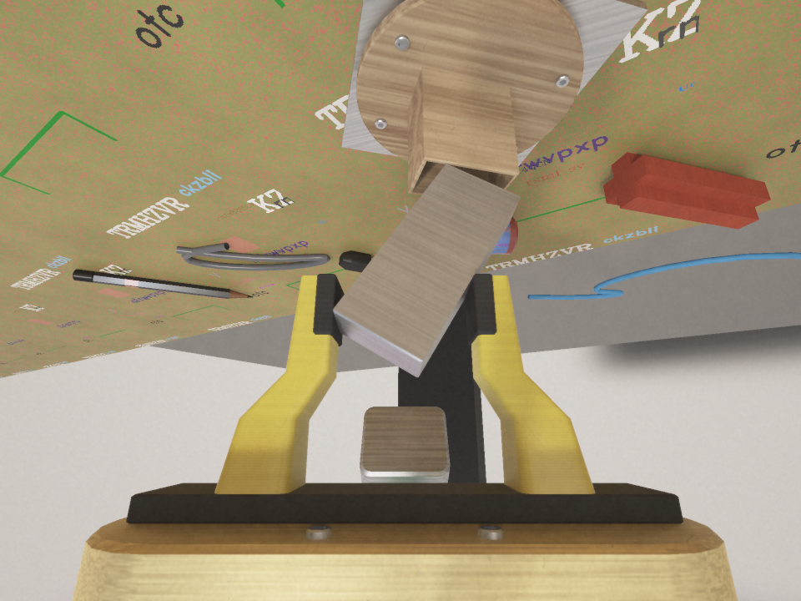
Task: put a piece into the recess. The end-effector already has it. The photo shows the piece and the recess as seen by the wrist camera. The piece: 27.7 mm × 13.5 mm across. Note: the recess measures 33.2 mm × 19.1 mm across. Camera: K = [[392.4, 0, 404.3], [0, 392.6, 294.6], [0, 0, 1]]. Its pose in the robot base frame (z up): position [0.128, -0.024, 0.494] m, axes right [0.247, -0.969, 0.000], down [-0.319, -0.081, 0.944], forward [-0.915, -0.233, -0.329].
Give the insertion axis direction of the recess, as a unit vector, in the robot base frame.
[0.00, 0.00, -1.00]
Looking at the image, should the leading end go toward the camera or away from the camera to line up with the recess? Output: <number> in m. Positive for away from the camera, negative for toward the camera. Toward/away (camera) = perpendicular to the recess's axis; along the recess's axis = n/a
0.0052
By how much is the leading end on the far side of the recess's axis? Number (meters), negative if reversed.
-0.0052
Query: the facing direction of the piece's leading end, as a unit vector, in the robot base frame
[-0.04, -0.53, -0.84]
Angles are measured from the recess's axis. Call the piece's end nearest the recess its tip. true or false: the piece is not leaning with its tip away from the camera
false
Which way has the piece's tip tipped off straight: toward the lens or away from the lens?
Away from the lens, by 17.6°.
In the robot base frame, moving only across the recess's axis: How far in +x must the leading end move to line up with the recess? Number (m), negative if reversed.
-0.0072
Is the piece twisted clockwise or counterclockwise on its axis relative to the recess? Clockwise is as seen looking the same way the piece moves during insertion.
Counterclockwise
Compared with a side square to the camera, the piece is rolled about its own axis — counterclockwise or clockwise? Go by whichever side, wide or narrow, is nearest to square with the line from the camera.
Counterclockwise
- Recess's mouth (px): [461, 184]
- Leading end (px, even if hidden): [479, 193]
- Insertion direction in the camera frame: [0.00, -0.94, 0.33]
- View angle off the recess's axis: 55.4°
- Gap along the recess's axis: 0.0080 m
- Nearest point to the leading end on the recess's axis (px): [462, 203]
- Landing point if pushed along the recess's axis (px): [477, 174]
